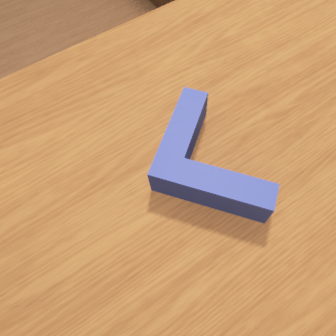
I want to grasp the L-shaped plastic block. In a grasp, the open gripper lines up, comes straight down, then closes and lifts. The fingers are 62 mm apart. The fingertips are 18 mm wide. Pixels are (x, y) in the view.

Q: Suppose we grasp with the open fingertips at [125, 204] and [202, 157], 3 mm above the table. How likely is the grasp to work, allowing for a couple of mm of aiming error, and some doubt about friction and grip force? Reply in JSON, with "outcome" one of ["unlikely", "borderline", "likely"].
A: {"outcome": "borderline"}
